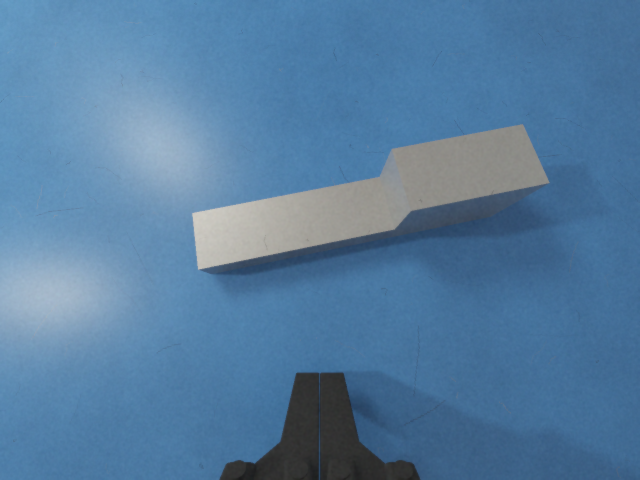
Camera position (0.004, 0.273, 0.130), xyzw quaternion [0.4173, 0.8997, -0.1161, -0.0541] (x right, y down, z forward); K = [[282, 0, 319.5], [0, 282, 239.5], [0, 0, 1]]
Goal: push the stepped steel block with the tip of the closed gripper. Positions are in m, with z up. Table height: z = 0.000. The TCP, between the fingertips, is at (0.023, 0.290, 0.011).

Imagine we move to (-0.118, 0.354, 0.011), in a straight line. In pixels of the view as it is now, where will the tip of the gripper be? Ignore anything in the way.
(633, 220)

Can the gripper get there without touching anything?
Yes.

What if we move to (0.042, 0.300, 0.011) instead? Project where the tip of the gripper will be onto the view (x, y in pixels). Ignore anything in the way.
(309, 445)
